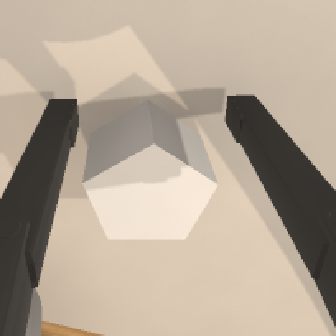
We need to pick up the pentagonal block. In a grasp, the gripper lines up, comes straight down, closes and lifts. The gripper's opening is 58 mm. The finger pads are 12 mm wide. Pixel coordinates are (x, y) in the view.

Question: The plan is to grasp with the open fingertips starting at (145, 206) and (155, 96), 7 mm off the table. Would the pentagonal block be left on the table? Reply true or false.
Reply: false
